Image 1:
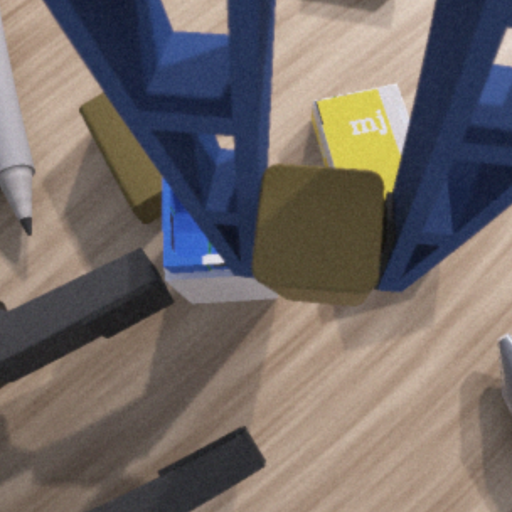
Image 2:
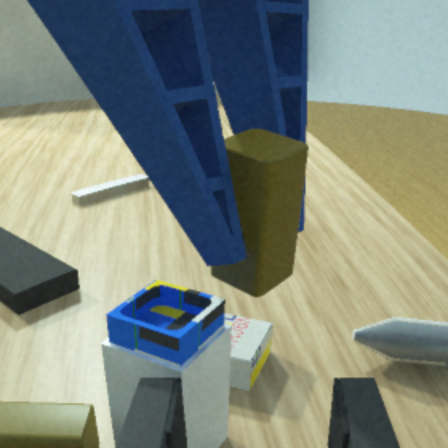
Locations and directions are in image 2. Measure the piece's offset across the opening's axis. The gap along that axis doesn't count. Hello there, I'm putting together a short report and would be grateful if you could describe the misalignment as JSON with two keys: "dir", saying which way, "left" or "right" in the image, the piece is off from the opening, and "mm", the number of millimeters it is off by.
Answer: {"dir": "right", "mm": 24.1}

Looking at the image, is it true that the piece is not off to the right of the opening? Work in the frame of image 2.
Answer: No

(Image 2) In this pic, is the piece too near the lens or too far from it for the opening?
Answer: Too far

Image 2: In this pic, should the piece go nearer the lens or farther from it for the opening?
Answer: Nearer

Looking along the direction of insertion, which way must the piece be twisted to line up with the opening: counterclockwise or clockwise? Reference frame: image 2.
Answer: counterclockwise

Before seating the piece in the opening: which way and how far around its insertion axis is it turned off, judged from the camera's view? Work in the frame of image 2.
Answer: clockwise 10°

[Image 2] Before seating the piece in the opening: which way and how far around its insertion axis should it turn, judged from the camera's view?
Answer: counterclockwise 10°

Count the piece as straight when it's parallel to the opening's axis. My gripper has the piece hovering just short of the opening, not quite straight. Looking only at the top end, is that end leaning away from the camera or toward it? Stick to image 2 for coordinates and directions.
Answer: Toward the camera.

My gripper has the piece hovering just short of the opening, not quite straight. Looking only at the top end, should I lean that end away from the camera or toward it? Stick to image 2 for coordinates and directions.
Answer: Away from the camera.

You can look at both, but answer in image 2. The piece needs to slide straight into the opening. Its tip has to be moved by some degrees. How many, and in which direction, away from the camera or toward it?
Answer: 7 degrees, toward the camera.
